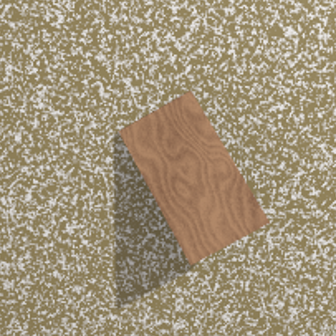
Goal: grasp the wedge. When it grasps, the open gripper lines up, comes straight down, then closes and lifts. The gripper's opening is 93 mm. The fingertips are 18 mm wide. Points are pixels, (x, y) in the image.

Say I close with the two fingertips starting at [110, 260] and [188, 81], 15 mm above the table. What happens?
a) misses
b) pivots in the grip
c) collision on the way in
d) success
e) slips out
e
